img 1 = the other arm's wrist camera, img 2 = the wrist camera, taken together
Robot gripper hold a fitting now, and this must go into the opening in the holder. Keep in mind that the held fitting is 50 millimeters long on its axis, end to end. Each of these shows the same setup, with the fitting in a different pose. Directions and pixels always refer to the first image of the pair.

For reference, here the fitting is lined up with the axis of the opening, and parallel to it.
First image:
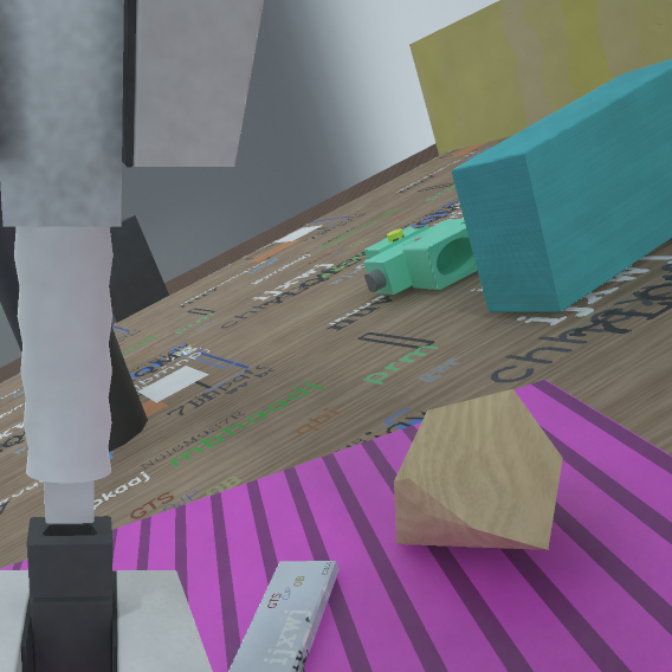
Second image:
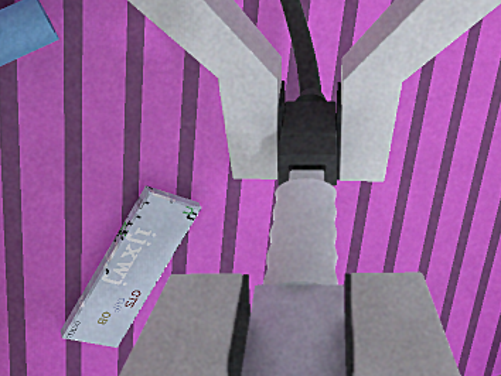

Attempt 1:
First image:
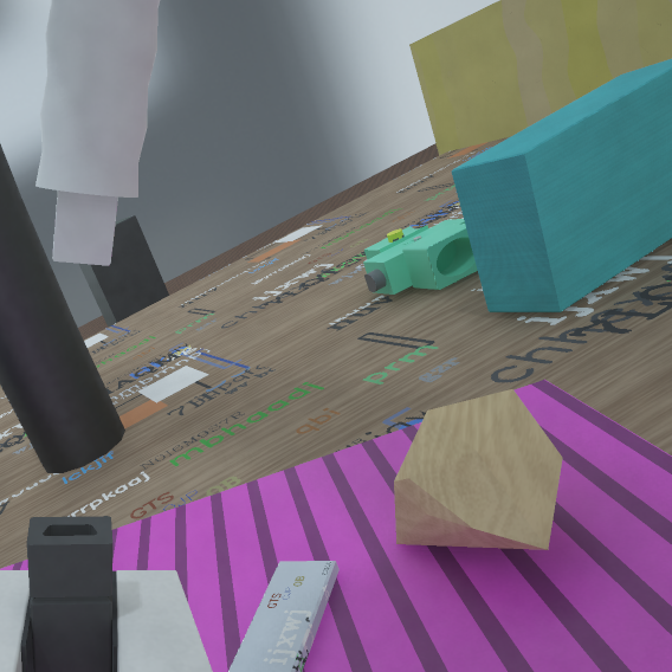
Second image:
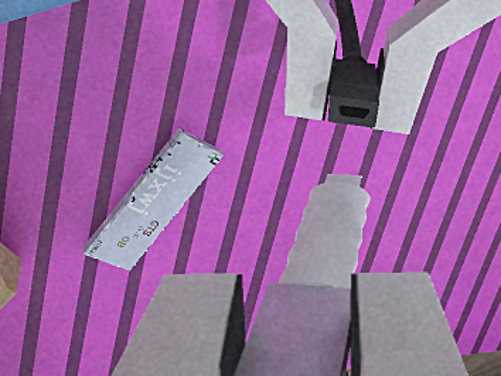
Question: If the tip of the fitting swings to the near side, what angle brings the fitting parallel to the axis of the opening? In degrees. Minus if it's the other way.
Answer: 0
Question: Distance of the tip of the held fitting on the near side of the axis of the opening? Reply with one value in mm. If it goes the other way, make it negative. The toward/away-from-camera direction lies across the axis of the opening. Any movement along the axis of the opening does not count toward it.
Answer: 1
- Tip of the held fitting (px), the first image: (80, 262)
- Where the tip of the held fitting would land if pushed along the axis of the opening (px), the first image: (84, 533)

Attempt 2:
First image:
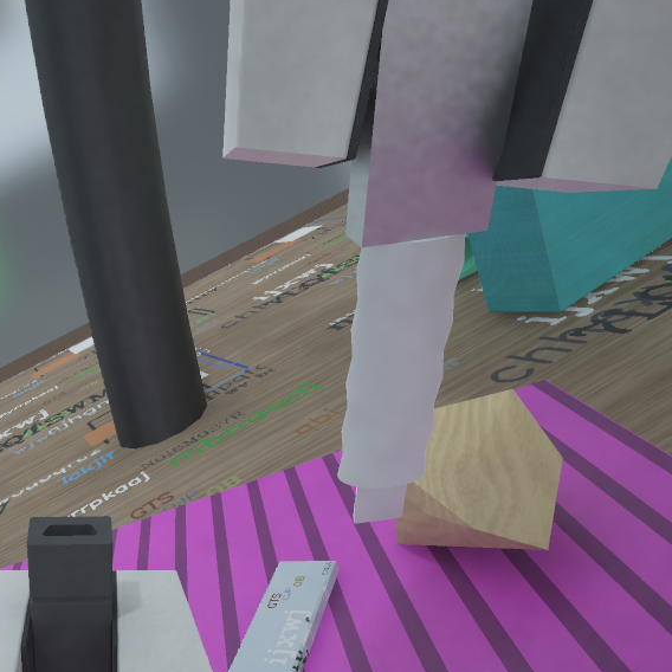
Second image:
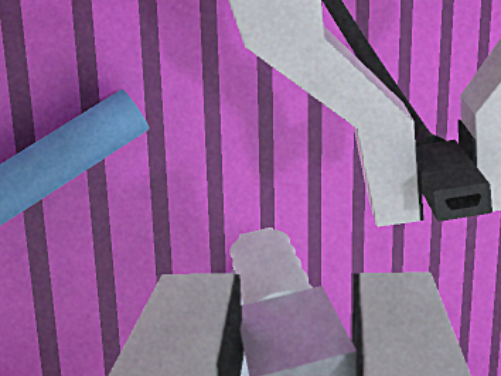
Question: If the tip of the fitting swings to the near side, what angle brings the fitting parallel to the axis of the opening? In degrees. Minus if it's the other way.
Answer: 9
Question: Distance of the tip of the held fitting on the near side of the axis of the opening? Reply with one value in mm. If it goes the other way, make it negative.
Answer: -7
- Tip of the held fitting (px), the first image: (375, 516)
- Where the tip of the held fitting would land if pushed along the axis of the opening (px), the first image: (372, 529)
